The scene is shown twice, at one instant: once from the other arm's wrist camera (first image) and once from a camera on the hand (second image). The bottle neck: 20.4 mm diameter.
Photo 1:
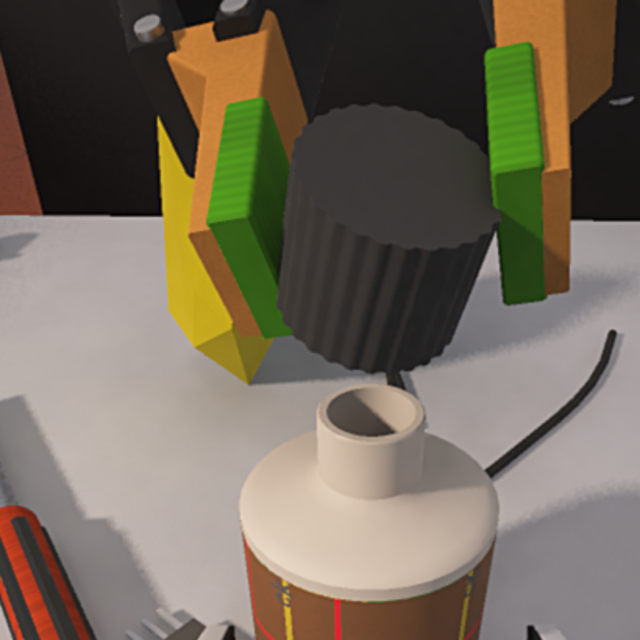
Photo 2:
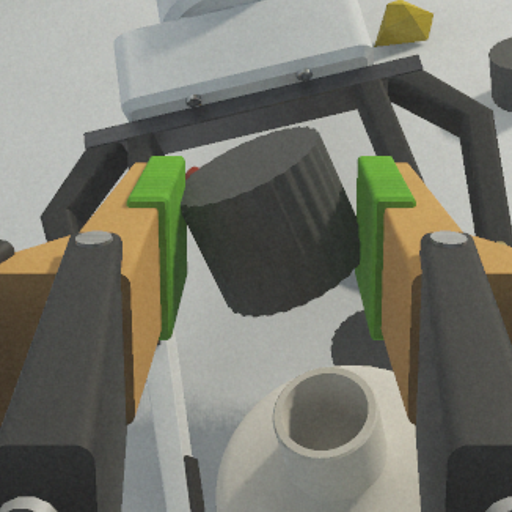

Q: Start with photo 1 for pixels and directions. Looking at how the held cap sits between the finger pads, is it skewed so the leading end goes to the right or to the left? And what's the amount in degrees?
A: left, 24°
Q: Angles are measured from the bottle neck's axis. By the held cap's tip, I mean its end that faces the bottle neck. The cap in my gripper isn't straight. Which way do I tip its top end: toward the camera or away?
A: Away from the camera.
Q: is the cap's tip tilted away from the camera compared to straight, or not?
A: yes
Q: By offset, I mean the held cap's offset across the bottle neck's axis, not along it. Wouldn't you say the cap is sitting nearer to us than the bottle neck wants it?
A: Yes
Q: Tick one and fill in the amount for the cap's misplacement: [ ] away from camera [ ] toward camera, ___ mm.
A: Toward camera, 11.0 mm
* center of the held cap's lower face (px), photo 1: [367, 303]
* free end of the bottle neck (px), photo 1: [371, 411]
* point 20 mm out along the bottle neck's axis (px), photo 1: [373, 309]
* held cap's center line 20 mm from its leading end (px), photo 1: [397, 187]
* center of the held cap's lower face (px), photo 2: [295, 269]
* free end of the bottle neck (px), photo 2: [324, 410]
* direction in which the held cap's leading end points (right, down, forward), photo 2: [0.40, 0.89, 0.22]
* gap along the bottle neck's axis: 26.2 mm
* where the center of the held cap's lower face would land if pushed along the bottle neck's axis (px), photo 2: [320, 362]
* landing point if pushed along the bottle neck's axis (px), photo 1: [365, 445]
